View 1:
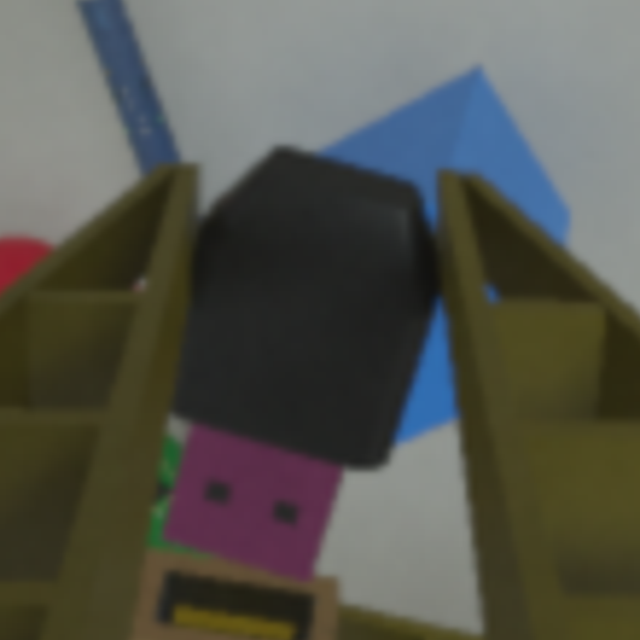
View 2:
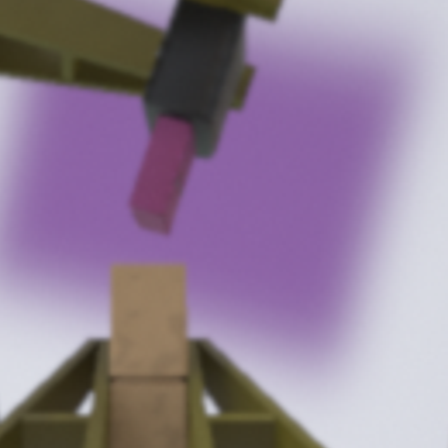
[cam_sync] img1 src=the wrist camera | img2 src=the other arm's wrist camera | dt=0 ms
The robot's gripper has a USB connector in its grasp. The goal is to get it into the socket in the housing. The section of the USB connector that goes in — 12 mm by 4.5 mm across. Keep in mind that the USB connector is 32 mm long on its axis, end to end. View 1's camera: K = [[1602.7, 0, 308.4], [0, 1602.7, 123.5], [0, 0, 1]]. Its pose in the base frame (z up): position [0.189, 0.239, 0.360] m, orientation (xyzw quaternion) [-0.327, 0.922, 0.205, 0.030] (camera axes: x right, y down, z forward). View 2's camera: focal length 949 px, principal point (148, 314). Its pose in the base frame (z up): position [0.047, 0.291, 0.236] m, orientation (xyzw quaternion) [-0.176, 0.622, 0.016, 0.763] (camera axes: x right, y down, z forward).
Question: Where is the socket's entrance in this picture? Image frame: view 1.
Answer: (235, 608)
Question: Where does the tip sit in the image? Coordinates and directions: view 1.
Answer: (239, 546)
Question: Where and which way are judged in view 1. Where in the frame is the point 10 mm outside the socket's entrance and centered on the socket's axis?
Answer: (244, 531)
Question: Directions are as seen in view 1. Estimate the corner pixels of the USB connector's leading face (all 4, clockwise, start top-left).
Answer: (171, 508), (317, 552), (310, 586), (159, 541)
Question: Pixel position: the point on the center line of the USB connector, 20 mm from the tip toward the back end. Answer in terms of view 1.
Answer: (302, 324)
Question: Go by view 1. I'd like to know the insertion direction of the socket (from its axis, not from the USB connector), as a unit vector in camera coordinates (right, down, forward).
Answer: [-0.09, 0.77, 0.63]
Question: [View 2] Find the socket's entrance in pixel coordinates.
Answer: (148, 282)
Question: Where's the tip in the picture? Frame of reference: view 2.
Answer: (148, 221)
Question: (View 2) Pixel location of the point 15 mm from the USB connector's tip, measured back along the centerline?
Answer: (185, 112)
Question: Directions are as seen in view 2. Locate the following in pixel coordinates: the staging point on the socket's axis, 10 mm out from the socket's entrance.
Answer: (148, 205)
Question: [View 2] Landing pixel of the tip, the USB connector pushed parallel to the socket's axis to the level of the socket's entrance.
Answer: (148, 282)
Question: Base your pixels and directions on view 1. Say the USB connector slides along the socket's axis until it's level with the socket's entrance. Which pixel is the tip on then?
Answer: (232, 606)
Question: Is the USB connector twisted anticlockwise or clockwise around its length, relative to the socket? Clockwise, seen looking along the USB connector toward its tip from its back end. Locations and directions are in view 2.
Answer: Clockwise
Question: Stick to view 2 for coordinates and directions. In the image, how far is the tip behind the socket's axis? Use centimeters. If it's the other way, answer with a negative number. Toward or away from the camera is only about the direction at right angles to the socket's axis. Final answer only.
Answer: 0.0
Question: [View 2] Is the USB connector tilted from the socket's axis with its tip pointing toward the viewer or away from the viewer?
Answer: Away
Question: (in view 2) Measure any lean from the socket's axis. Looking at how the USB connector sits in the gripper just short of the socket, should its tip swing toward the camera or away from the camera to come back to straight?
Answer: Its tip should swing 7° toward the camera.
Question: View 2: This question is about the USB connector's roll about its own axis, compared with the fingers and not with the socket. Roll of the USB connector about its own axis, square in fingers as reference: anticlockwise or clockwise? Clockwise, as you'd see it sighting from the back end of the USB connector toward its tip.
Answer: Clockwise
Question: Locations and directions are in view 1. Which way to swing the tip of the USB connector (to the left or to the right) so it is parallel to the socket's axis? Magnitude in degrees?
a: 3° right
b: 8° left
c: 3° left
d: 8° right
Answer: d
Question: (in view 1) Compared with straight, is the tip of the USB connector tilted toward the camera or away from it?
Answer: The tip is tilted 18° toward the camera.
